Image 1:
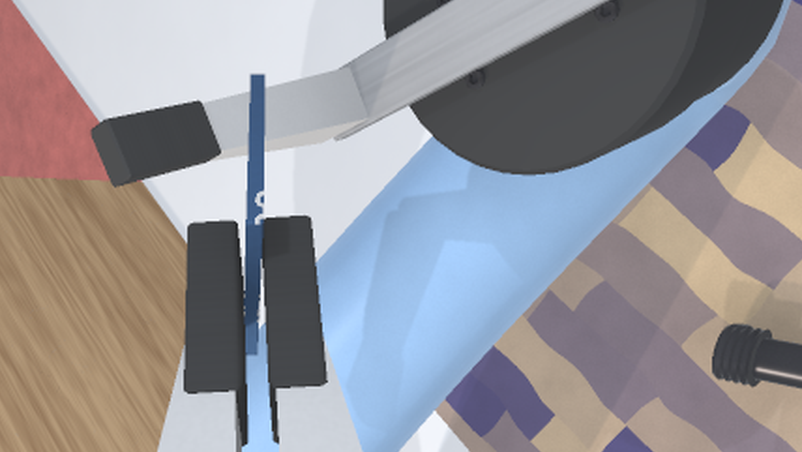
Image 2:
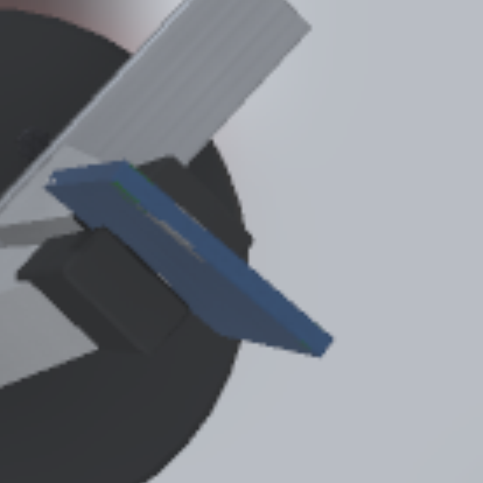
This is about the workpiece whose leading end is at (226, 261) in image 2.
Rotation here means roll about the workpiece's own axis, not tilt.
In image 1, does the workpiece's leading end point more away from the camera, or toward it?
Away

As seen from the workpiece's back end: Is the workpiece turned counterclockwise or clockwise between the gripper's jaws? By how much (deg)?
Clockwise, 5 deg

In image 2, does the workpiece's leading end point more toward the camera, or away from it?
Toward
